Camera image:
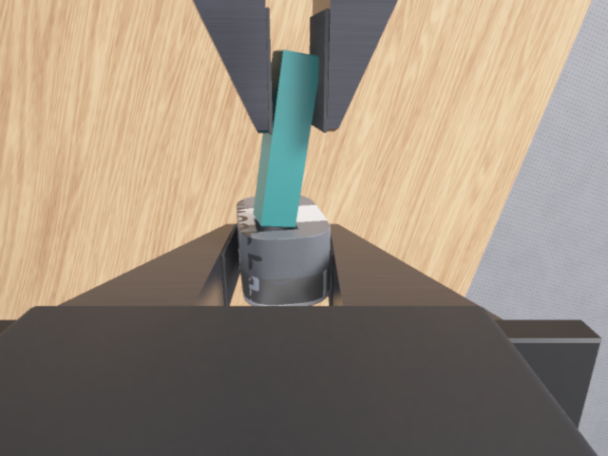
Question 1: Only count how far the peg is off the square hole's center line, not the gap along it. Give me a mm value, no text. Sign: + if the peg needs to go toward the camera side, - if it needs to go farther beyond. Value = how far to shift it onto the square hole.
-1.5
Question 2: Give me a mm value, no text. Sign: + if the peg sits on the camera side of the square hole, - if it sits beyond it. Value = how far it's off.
1.5
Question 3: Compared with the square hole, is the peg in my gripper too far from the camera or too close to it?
It's too close to the camera.
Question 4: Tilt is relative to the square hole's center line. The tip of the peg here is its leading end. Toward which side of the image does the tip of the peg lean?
Left
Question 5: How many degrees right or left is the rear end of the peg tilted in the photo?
9° right.
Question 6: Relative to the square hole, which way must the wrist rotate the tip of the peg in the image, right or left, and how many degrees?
Right, 9 degrees
